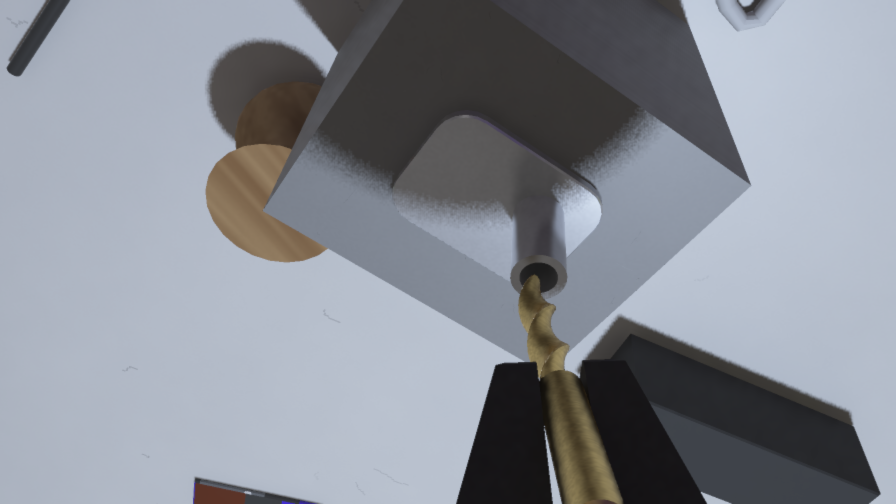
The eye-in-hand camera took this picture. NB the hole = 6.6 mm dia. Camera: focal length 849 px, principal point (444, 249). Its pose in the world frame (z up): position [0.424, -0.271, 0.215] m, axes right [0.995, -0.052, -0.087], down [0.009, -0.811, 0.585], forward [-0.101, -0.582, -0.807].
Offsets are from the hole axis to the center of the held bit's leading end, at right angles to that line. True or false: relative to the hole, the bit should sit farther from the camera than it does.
True
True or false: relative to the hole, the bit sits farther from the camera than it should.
False
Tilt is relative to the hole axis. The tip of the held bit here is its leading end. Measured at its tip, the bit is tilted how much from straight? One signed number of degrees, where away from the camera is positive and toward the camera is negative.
+17.9°
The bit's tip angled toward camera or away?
away
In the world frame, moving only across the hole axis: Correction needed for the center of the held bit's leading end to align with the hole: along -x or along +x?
+x
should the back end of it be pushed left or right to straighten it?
left
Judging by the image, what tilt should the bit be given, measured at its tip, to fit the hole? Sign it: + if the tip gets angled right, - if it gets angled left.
6.0°
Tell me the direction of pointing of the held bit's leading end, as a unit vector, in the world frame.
[-0.10, -0.31, -0.95]
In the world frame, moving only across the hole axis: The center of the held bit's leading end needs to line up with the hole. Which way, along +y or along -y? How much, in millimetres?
1.3 mm -y
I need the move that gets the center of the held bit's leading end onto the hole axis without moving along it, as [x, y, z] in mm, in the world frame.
[1.1, -1.3, 0.0]
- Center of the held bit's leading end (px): (532, 291)
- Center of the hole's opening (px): (538, 277)
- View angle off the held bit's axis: 21.4°
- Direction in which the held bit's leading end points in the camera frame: [0.00, -0.30, 0.95]
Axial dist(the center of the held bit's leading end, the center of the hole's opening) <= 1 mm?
No
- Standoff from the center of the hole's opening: 5.3 mm
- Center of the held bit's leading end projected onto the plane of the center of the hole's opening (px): (532, 271)
